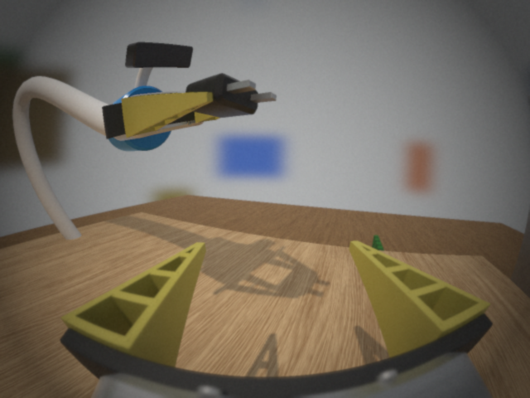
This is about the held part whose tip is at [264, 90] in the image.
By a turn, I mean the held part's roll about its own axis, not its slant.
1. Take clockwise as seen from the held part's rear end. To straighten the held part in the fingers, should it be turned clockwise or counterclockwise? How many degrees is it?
clockwise, 15°
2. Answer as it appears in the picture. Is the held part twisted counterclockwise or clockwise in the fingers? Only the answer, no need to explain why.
clockwise
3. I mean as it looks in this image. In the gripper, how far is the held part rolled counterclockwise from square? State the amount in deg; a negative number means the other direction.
-15
